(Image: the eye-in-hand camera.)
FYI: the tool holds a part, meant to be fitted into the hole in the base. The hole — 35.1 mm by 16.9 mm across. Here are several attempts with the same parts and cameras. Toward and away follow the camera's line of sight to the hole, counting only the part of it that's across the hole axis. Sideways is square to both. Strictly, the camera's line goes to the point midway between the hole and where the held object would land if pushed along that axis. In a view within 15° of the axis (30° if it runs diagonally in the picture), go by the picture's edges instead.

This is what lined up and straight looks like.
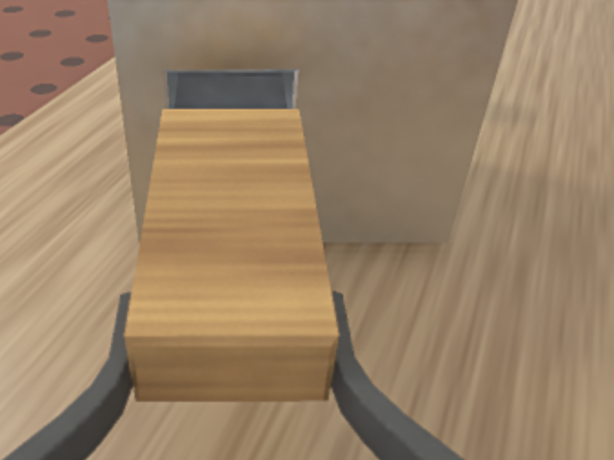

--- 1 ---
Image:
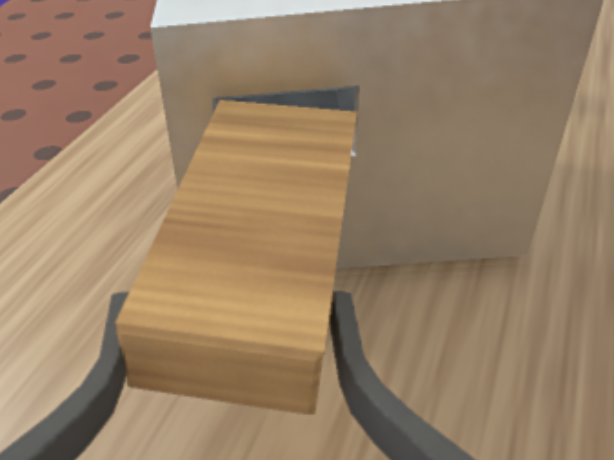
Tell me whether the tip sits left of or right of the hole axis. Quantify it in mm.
left, 0.2 mm

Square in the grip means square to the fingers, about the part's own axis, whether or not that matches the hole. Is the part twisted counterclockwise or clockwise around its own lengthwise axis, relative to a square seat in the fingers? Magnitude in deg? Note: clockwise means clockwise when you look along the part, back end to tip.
counterclockwise, 0.1°
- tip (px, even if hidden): (286, 133)

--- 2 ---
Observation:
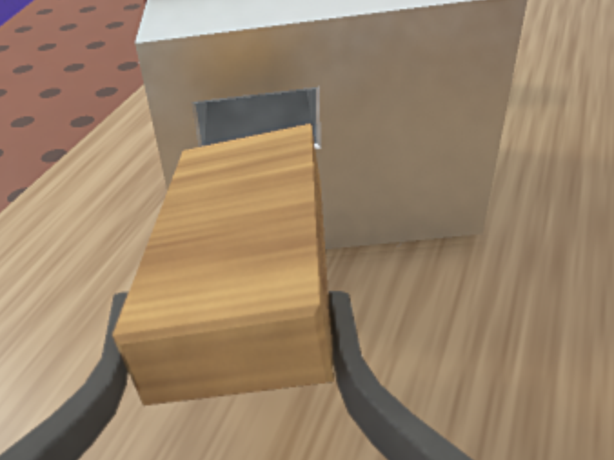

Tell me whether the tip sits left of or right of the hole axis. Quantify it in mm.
left, 2.1 mm

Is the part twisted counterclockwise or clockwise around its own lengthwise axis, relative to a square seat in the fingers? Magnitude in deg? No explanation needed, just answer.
counterclockwise, 13.5°

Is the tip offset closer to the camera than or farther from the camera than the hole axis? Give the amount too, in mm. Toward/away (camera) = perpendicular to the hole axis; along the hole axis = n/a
closer, 1.4 mm

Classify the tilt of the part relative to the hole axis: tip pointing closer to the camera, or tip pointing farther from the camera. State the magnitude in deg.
farther, 7.3°
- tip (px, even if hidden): (252, 164)

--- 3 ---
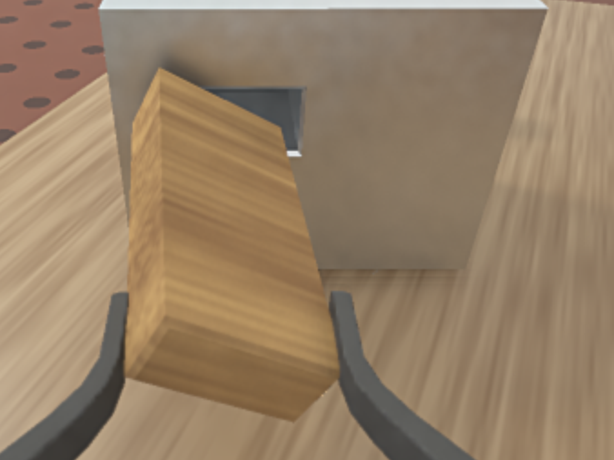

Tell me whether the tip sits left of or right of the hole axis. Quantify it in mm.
left, 6.7 mm

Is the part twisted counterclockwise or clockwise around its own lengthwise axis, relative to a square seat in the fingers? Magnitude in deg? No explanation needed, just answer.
clockwise, 29.5°

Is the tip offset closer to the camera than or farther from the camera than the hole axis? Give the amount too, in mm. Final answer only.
closer, 1.2 mm

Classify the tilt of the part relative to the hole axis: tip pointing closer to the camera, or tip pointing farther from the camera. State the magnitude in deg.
closer, 4.0°
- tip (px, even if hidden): (207, 123)

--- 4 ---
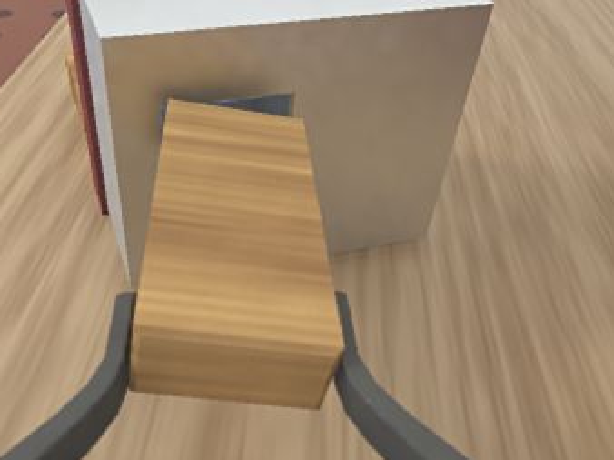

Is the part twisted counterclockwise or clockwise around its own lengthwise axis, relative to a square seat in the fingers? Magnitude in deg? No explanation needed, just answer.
clockwise, 9.1°

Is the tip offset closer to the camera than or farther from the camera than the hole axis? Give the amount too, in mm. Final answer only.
closer, 2.7 mm

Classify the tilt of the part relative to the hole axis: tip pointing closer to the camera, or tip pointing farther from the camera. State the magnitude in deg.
farther, 9.0°
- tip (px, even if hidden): (231, 136)

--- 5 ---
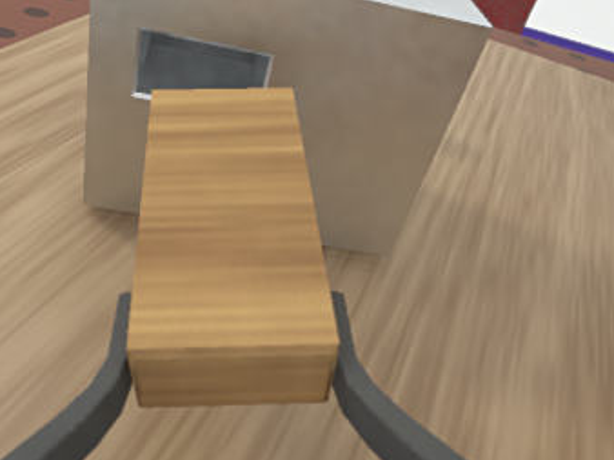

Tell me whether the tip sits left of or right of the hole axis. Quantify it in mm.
right, 6.4 mm

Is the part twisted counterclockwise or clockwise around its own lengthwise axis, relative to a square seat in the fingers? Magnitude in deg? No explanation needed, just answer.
0.0°

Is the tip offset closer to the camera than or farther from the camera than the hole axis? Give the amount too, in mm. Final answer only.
farther, 0.9 mm

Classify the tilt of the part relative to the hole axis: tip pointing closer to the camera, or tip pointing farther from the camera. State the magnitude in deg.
closer, 5.1°
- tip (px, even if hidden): (222, 116)

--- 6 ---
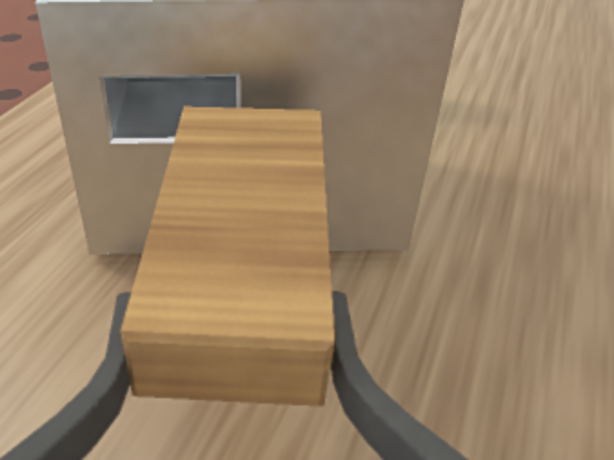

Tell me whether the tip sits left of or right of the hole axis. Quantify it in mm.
right, 21.3 mm

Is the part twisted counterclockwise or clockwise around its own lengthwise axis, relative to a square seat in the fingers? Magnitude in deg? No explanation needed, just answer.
0.0°

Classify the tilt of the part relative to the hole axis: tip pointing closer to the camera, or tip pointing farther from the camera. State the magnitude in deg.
closer, 0.5°
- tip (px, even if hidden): (251, 136)

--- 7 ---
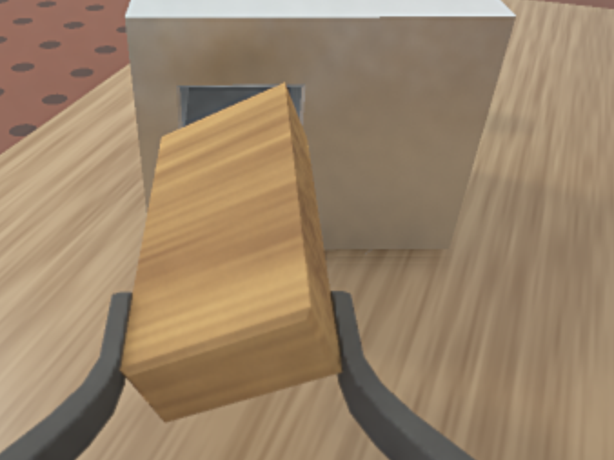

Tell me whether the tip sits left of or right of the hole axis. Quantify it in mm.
left, 1.9 mm

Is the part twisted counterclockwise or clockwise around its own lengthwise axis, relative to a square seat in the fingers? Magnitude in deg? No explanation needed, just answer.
counterclockwise, 24.5°

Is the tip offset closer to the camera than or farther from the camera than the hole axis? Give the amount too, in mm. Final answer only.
closer, 6.6 mm

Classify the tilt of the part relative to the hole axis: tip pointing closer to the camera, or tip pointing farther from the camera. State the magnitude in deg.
closer, 0.7°
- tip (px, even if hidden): (234, 135)
